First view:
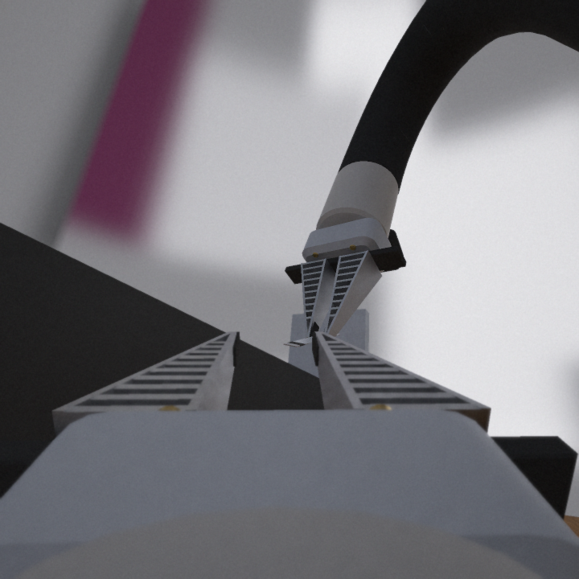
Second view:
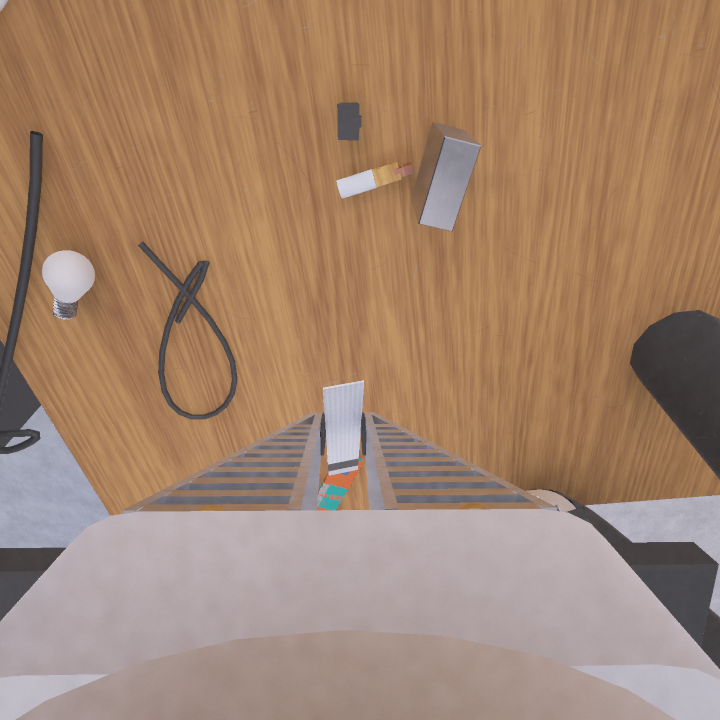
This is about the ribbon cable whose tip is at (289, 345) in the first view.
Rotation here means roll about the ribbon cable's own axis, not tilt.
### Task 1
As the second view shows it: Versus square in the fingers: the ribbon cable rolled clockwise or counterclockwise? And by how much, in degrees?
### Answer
Counterclockwise, 12 degrees
